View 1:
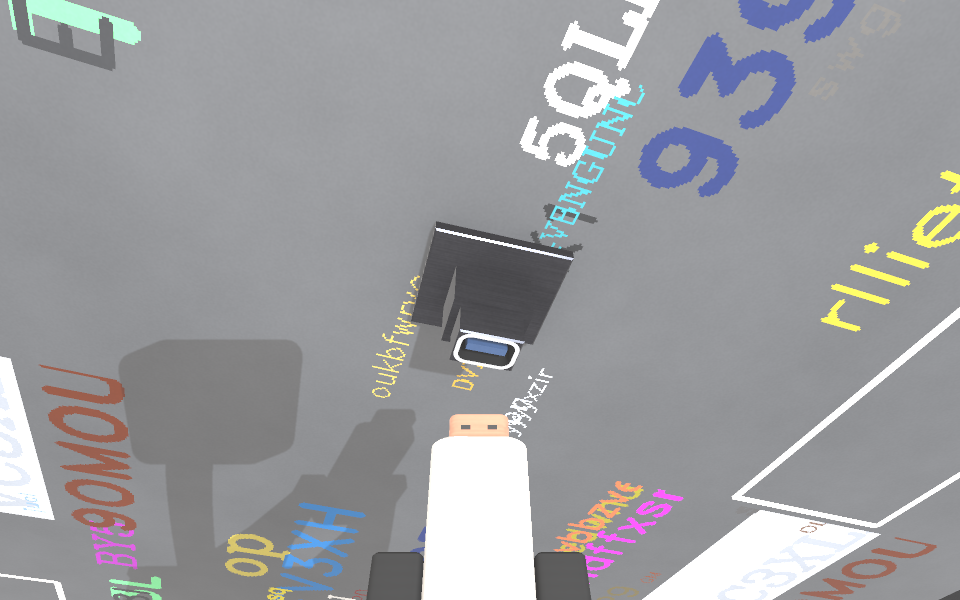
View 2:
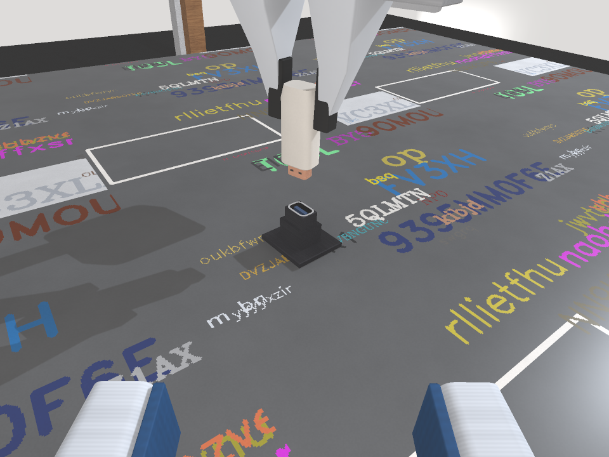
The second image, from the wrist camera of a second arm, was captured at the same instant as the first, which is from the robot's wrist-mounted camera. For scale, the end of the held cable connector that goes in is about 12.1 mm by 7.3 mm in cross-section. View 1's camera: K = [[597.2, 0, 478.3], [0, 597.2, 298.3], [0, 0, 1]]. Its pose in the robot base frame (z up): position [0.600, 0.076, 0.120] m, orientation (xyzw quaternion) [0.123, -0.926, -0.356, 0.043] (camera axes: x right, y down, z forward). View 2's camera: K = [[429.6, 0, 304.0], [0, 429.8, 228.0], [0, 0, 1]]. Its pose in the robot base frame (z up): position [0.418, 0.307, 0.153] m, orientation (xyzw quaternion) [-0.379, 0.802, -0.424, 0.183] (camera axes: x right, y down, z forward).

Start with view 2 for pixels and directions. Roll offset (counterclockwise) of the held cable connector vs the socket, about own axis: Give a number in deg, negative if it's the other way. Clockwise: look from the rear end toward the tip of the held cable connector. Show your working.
Across its tip, its midline runs from (290, 171) to (309, 178)
Matched to the socket, that would run from (292, 170) to (307, 179)
So it's rolled about 15° counterclockwise
=> 15

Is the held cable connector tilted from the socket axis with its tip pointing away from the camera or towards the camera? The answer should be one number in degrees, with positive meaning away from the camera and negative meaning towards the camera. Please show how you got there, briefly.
If it were straight, the held cable connector would be seen about 62° from end-on
It's seen about 61° from end-on
Its rear end leans 62 - 61 = 1° towards the camera, so its tip points away from the camera
=> 1

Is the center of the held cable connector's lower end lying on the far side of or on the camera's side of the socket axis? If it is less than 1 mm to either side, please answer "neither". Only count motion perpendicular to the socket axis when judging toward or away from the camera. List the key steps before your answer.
View 2: tip at (299, 174), socket at (300, 208)
View 1: tip at (479, 423), socket at (486, 352)
Let g be the gap along the axis, d the offset away from view 2's camera, and s the offset to the right in view 2
s ≈ -1.1 mm
In view 2 it looks 18.2 mm out along the axis: 0.84 g + 0.54 d = 18.2
In view 1 it looks 14.9 mm out along the axis: 0.73 g - 0.56 d - 0.38 s = 14.9
Solving: g = 20.8 mm, d = 1.3 mm
=> far side

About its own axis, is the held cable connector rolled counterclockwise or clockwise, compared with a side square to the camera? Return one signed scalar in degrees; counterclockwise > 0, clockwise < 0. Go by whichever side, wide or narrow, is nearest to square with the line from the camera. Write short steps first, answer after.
Across its tip, its midline runs from (290, 171) to (309, 178)
Square to the camera, that would run from (288, 174) to (311, 174)
So it's rolled about 35° clockwise
=> -35
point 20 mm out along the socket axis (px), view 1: (486, 422)
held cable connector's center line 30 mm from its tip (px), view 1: (478, 569)
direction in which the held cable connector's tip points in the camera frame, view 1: [0.00, -0.68, 0.73]
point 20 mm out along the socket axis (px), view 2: (301, 177)
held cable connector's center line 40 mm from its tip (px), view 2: (301, 101)
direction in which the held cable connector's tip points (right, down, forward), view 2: [-0.02, 0.81, 0.59]
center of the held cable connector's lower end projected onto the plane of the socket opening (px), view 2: (298, 207)
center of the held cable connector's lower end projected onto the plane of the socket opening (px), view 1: (479, 350)
